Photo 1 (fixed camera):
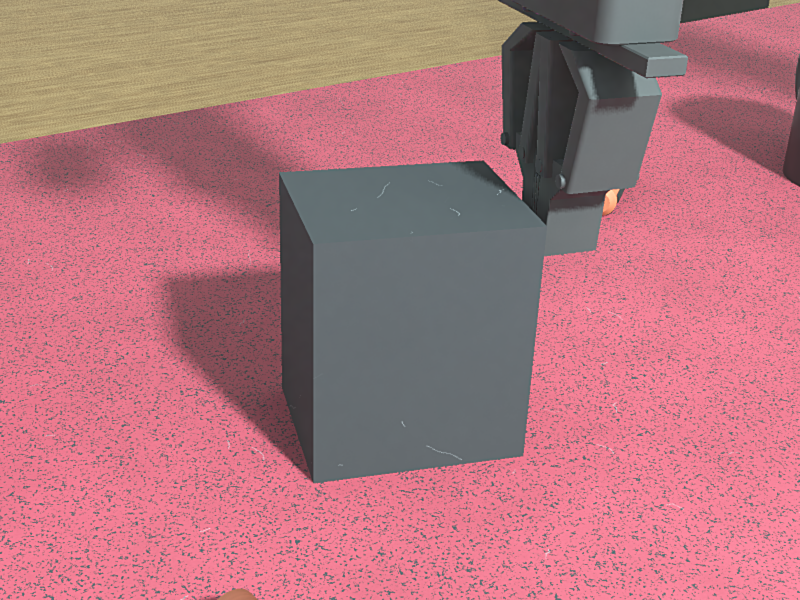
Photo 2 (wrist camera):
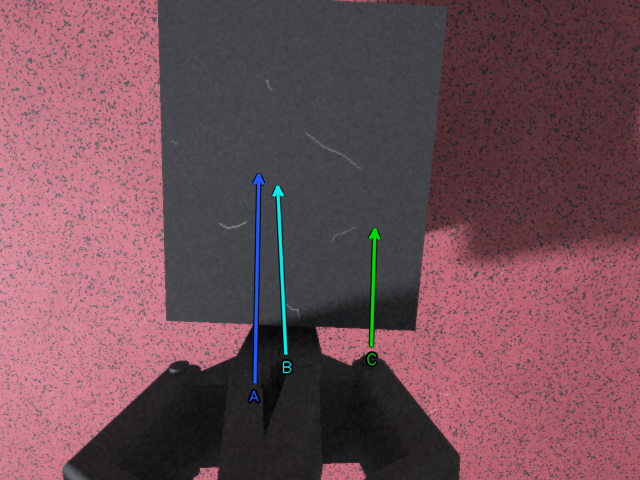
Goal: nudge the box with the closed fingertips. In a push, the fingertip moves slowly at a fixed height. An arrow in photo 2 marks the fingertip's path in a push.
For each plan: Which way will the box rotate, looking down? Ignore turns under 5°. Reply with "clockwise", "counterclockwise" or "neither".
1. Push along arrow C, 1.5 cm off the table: counterclockwise
